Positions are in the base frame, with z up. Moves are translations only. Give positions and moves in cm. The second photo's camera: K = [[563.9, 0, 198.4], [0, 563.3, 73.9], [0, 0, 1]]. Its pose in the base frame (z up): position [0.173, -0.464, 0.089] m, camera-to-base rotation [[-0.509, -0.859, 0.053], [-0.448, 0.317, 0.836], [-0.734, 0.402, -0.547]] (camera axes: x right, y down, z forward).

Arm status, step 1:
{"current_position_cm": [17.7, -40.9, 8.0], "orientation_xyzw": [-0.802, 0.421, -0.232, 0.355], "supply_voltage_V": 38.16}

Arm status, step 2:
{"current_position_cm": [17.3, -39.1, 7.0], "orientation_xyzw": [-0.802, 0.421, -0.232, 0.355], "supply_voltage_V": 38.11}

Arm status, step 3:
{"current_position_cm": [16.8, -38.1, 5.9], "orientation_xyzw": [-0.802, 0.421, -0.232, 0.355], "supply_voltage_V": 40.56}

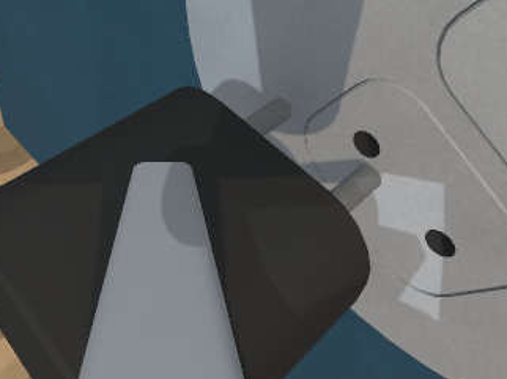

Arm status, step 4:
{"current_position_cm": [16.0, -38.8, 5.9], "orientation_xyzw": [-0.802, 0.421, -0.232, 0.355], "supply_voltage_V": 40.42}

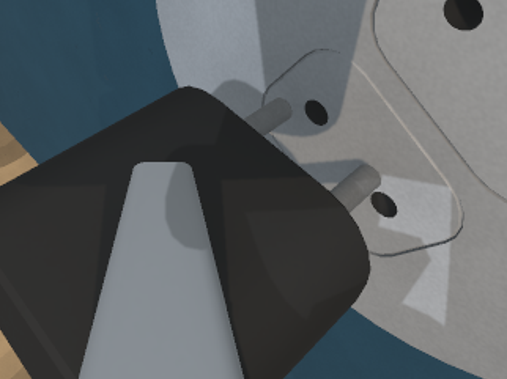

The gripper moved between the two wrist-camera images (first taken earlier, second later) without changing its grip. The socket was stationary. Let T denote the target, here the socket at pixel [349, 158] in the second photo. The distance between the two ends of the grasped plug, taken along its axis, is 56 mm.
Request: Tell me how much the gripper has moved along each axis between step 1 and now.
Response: [-1.7, 2.1, -2.1]
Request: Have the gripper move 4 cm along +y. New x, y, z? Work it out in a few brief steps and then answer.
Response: Now at [16.0, -38.8, 5.9]
Move by [0.0, 4.0, 0.0]
x: 16.0 + 0.0 = 16.0
y: -38.8 + 4.0 = -34.8
z: 5.9 + 0.0 = 5.9
Final answer: [16.0, -34.8, 5.9]
